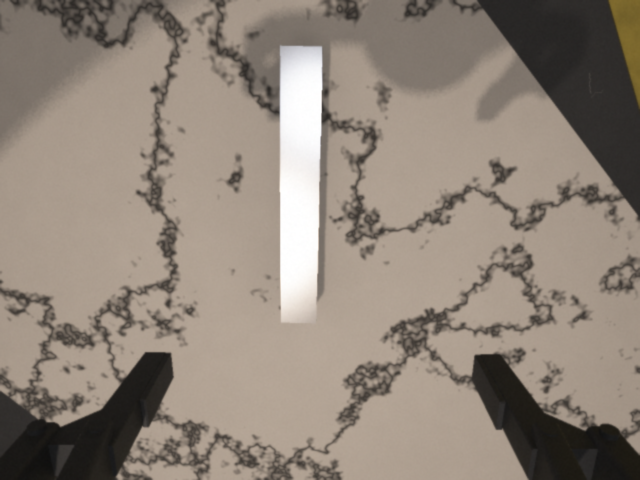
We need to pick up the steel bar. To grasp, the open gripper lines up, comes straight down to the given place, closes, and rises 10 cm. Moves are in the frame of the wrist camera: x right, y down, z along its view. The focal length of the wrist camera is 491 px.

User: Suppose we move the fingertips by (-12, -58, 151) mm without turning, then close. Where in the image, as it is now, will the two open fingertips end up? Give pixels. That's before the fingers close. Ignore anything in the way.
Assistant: (225, 214) and (380, 215)

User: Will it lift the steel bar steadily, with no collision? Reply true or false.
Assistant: true

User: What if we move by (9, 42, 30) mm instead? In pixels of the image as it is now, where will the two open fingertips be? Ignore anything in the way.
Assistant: (218, 451) and (472, 453)

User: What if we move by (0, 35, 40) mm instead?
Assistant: (201, 425) and (442, 426)

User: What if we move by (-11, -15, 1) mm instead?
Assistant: (140, 320) and (439, 322)

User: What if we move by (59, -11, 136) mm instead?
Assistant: (336, 289) and (500, 290)
